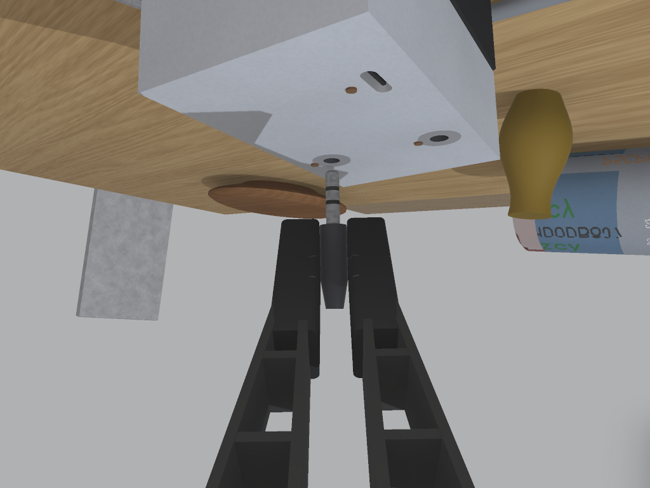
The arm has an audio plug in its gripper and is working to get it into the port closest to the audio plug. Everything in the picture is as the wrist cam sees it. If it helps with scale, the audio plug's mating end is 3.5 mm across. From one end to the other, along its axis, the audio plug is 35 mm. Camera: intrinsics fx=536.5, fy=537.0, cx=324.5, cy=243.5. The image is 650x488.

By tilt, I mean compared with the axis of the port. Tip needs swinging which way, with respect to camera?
Away from the camera.

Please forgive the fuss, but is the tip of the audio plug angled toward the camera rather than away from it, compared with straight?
Yes

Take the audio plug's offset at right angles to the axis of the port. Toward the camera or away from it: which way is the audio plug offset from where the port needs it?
Away

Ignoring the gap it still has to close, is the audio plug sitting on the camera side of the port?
No
